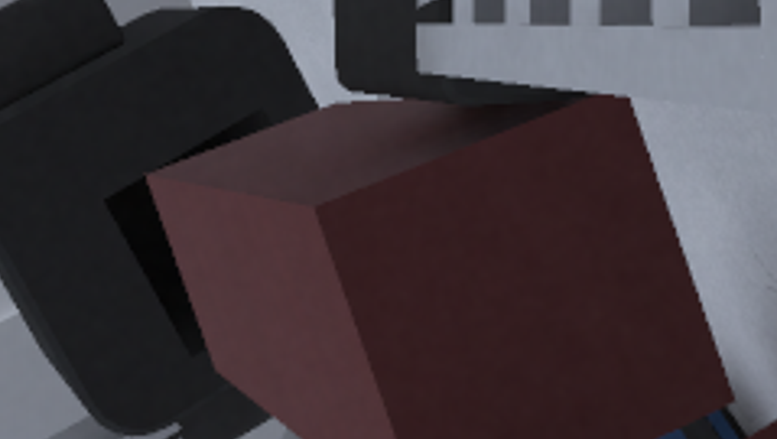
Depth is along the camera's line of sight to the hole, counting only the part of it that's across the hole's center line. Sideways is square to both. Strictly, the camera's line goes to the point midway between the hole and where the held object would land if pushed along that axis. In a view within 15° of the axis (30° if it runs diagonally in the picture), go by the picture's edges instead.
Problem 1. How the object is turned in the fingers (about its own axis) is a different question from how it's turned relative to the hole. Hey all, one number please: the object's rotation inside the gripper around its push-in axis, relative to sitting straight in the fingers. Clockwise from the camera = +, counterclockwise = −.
-17°
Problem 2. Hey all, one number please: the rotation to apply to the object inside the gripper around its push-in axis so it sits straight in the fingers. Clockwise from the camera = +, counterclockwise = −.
17°
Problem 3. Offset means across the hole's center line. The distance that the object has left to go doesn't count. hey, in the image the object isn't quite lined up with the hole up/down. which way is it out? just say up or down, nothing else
up
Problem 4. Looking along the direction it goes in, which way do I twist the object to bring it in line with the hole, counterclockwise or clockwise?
Twist it 10° counterclockwise.
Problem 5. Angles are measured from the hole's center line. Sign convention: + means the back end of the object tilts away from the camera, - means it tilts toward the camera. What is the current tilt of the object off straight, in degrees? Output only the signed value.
-5
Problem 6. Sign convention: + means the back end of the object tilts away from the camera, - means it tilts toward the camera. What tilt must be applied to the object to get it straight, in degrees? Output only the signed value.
+5
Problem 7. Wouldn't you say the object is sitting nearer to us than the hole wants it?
Yes
